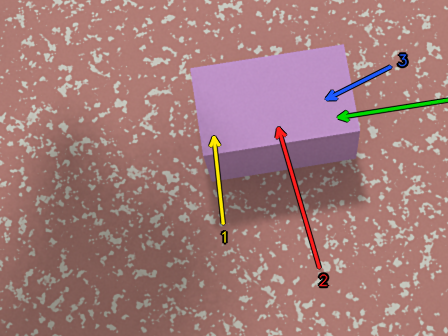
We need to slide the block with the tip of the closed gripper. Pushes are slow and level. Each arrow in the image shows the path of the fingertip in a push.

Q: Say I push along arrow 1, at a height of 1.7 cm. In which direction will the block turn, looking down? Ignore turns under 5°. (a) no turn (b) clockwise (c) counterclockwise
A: b

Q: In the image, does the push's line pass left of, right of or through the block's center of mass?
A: Left of it

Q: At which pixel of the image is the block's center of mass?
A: [275, 114]

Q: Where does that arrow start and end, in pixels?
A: From [223, 223] to [213, 137]
